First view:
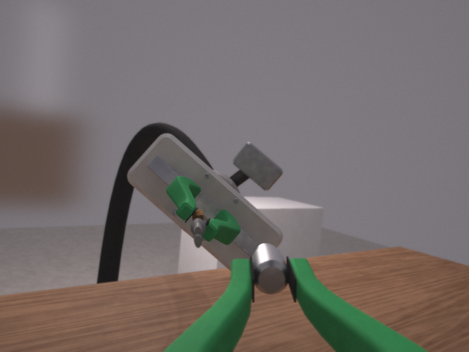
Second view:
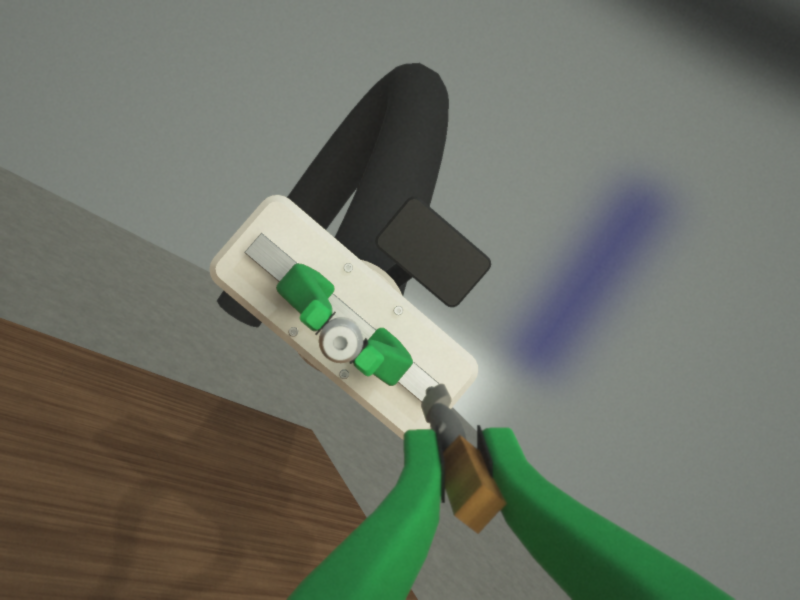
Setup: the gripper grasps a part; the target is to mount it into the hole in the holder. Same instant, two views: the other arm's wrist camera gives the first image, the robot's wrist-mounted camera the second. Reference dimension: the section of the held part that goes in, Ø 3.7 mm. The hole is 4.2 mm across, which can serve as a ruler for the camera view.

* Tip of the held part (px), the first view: x=198, y=239
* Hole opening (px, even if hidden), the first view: x=266, y=254
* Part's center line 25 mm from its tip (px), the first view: x=198, y=228
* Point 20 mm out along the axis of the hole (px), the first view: x=262, y=239
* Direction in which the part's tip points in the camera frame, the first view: [0.11, 0.04, -0.99]
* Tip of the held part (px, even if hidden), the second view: x=431, y=391
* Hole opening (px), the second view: x=340, y=343
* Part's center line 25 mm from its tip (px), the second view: x=444, y=423
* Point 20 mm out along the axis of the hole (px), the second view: x=338, y=349
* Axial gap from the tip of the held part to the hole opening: 1.9 mm
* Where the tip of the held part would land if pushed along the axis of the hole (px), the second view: x=430, y=390
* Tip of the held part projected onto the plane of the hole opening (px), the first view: x=197, y=241
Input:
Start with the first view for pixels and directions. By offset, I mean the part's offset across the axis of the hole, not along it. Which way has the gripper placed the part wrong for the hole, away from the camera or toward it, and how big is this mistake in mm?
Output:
Toward the camera, 5.3 mm.
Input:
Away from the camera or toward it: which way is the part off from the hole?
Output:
toward
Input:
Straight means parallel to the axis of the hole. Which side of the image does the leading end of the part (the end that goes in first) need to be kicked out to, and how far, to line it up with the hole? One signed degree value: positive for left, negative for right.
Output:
6°
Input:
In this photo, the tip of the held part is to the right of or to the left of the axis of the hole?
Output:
Left
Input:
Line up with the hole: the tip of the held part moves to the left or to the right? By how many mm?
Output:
30.4 mm right
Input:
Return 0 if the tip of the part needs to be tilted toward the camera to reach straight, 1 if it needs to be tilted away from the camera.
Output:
1
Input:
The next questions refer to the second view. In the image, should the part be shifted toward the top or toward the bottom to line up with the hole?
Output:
Toward the top
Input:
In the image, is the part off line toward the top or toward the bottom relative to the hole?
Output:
Toward the bottom
